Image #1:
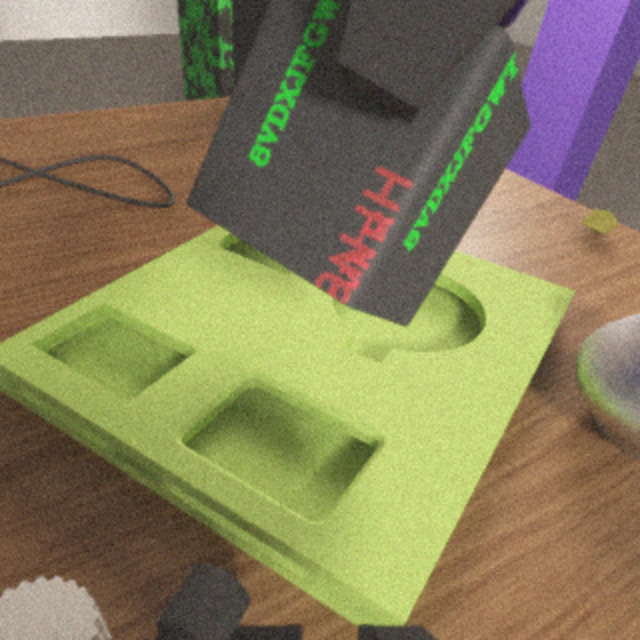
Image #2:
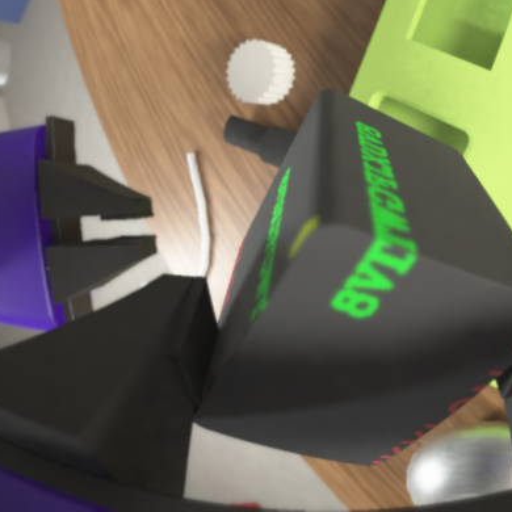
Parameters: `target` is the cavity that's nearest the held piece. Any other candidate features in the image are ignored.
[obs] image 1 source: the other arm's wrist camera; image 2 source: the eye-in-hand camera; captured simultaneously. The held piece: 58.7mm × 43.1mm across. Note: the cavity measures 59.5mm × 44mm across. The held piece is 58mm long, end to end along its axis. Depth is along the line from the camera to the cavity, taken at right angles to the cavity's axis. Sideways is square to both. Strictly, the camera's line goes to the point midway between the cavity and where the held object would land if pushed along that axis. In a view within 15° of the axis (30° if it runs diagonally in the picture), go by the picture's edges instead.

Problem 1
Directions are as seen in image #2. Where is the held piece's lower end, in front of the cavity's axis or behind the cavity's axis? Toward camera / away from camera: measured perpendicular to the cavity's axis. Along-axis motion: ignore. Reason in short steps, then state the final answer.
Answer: Image #2: leading end at [345, 210], cavity at [395, 177]
Image #1: leading end at [300, 268], cavity at [281, 437]
Let g be the gap along the axis, d the offset away from image #2's camera, and s the offset downward in image #2
s ≈ 4.4 mm
In image #2 it looks 15.8 mm out along the axis: 0.34 g + 0.94 d - 0.04 s = 15.8
In image #1 it looks 47.1 mm out along the axis: 0.66 g - 0.73 d + 0.18 s = 47.1
Solving: g = 63.5 mm, d = -6.0 mm
So: in front

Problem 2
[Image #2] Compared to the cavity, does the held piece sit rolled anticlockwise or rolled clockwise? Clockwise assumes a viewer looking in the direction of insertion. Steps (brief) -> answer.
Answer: Across its leading end, its midline runs from [273, 179] to [411, 237]
Matched to the cavity, that would run from [270, 188] to [416, 229]
So it's rolled about 8° clockwise
So: clockwise

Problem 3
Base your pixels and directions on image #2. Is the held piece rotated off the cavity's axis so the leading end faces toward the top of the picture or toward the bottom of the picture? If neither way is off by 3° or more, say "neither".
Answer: up

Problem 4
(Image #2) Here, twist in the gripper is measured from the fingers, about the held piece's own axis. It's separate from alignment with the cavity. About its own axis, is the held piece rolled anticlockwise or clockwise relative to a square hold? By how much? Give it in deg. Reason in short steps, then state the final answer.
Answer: Across its leading end, its midline runs from [273, 179] to [411, 237]
Square in the fingers, that would run from [267, 209] to [422, 208]
So it's rolled about 27° clockwise
So: clockwise, 27°

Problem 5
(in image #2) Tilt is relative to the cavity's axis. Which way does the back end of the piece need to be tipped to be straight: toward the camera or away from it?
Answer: The back end needs to be tipped away from the camera.

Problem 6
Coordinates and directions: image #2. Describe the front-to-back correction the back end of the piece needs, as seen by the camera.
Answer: Leaning away from the camera
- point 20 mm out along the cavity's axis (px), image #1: [283, 397]
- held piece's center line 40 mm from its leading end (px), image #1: [376, 123]
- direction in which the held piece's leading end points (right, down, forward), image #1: [-0.47, 0.82, 0.31]
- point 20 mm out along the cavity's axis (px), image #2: [378, 183]
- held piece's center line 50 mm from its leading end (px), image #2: [355, 357]
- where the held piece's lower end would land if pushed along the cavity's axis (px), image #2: [411, 182]
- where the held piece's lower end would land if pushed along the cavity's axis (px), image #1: [290, 424]

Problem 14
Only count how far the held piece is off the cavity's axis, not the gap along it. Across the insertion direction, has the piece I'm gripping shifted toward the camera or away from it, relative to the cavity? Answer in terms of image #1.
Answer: It has shifted away from the camera.

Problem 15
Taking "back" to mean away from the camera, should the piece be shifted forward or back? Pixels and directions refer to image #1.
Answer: forward
